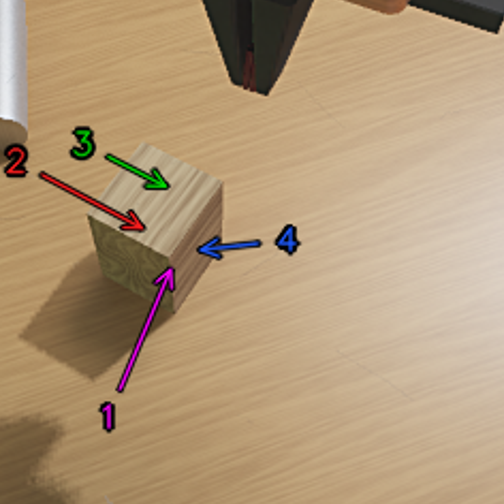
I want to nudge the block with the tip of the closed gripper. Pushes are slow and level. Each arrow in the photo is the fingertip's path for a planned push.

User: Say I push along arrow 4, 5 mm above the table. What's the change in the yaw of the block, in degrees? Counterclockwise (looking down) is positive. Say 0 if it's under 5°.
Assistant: 7
